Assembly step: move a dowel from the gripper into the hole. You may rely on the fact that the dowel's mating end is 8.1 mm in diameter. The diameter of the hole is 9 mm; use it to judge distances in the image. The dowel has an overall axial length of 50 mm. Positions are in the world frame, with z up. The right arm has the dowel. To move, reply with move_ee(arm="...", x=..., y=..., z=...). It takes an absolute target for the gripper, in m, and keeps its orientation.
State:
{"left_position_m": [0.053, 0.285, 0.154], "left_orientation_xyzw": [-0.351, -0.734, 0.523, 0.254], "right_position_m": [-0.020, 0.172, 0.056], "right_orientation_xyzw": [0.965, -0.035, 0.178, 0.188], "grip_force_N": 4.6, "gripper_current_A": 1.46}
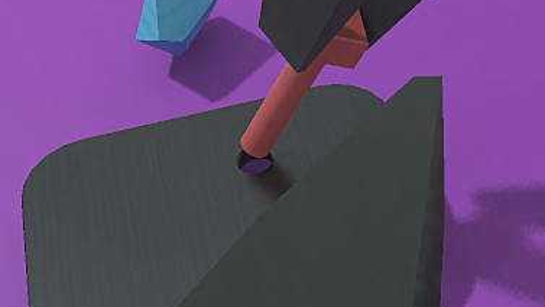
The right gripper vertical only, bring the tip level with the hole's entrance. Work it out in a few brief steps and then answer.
Now at [-0.020, 0.172, 0.056]
Move by [0.000, 0.000, -0.005]
x: -0.020 + 0.000 = -0.020
y: 0.172 + 0.000 = 0.172
z: 0.056 - 0.005 = 0.051
So: move_ee(arm="right", x=-0.020, y=0.172, z=0.051)
